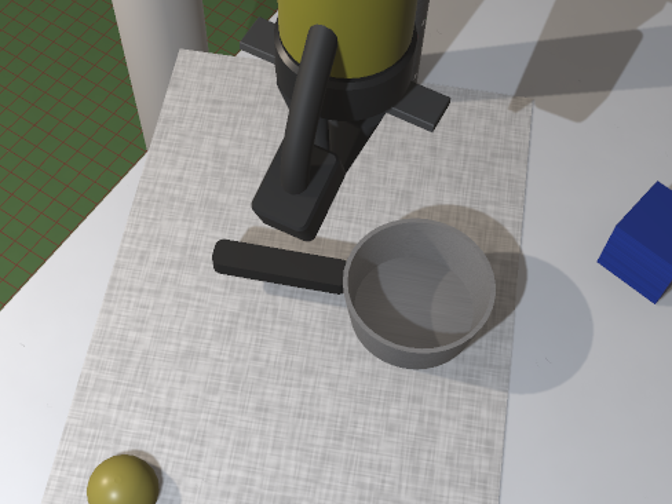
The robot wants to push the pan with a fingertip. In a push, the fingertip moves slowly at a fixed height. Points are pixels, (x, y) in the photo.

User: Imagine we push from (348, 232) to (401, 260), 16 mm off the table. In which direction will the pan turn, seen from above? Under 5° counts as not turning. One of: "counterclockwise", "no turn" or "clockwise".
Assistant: clockwise
